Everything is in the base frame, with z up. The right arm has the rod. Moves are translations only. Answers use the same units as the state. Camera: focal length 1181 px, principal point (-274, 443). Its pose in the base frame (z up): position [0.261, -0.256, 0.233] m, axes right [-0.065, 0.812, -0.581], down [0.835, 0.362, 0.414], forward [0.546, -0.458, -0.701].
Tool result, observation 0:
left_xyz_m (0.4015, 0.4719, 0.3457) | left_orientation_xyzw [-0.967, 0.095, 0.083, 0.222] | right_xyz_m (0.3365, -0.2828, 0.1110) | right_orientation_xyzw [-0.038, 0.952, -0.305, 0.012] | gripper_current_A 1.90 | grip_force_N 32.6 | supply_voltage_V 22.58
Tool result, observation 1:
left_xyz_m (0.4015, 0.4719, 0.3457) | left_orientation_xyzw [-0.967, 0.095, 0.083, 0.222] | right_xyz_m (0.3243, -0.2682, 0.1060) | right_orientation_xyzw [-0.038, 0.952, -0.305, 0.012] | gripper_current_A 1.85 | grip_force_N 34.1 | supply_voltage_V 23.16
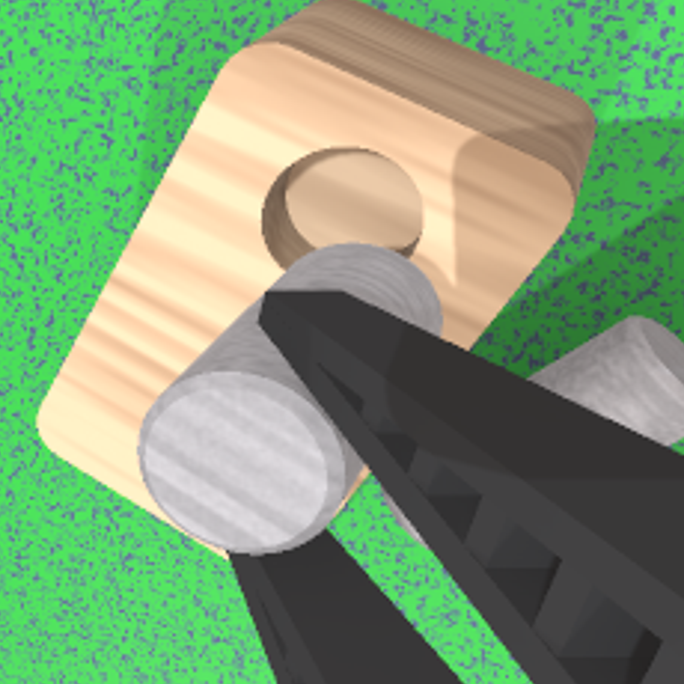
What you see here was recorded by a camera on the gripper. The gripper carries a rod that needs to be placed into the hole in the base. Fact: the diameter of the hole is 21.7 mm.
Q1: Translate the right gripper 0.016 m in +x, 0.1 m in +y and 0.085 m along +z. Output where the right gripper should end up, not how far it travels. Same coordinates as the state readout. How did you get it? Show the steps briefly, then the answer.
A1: Now at (0.3243, -0.2682, 0.1060)
Move by (0.0160, 0.1000, 0.0850)
x: 0.3243 + 0.0160 = 0.3403
y: -0.2682 + 0.1000 = -0.1682
z: 0.1060 + 0.0850 = 0.1910
So: (0.3403, -0.1682, 0.1910)
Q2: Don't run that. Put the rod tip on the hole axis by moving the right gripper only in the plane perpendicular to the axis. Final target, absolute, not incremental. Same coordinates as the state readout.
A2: (0.3227, -0.2766, 0.1060)
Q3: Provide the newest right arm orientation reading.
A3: [-0.038, 0.952, -0.305, 0.012]
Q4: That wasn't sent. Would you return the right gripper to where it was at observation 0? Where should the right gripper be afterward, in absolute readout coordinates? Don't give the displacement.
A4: (0.3365, -0.2828, 0.1110)
